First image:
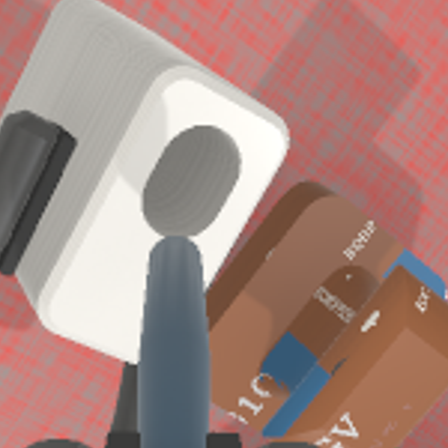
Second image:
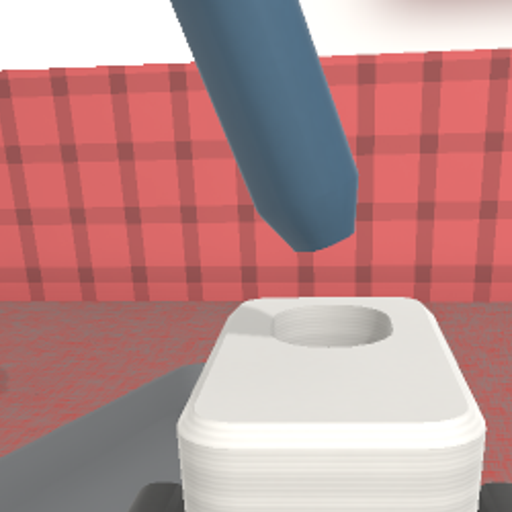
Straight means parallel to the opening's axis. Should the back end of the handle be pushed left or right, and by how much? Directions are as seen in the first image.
Right, 19°

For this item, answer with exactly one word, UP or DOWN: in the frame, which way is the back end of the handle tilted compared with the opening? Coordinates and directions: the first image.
UP

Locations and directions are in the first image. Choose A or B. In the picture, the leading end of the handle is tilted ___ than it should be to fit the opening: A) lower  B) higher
A

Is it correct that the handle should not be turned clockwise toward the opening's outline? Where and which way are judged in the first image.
No

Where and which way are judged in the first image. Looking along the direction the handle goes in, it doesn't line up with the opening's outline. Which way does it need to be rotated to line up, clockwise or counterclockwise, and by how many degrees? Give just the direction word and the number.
clockwise 29

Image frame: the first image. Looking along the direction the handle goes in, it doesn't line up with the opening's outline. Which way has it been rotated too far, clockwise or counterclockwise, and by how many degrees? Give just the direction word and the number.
counterclockwise 29

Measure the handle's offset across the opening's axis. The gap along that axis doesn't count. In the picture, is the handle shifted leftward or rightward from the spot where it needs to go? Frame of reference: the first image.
It's shifted leftward.

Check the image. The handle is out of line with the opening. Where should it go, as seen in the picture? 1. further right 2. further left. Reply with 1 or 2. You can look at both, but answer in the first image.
1

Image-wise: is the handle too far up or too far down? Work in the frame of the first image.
Too far down

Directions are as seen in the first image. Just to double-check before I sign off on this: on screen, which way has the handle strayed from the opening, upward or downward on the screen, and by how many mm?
Downward, 8.2 mm

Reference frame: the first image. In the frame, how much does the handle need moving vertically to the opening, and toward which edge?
8.2 mm, toward the top edge
